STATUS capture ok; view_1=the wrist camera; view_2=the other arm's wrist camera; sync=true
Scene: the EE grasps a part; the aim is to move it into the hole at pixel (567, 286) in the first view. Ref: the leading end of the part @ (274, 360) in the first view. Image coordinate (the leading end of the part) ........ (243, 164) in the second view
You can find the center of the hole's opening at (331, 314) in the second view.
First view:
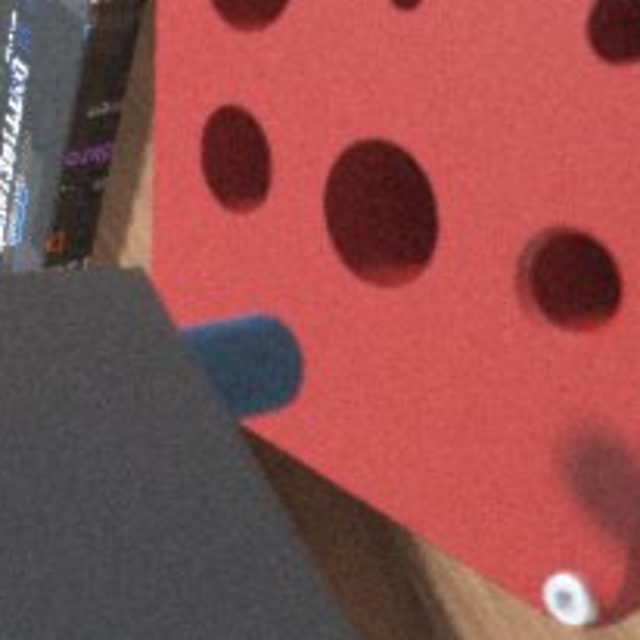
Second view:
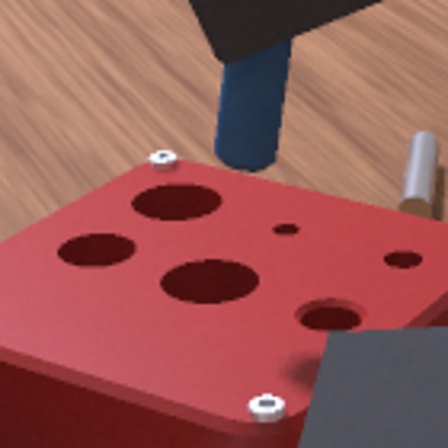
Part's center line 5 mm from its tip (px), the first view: (237, 369)
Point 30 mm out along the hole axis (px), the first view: (322, 373)
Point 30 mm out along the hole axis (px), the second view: (329, 128)
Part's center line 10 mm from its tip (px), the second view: (252, 97)
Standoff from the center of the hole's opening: 24 mm
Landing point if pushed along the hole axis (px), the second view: (250, 311)
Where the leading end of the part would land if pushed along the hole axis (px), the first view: (456, 298)
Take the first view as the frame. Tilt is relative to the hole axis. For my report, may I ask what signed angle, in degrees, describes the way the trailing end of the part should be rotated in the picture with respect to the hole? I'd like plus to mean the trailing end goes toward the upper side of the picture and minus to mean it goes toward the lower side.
-4°
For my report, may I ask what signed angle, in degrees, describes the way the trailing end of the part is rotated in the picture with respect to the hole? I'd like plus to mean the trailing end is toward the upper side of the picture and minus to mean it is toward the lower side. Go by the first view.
+4°
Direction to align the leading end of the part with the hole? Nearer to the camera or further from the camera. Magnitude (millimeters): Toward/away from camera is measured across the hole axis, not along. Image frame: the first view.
13 mm nearer
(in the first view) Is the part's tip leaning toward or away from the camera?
It's leaning away from the camera.
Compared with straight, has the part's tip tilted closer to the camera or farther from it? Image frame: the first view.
Farther from the camera.
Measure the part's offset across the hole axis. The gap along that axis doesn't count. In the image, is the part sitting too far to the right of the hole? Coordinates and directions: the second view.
No
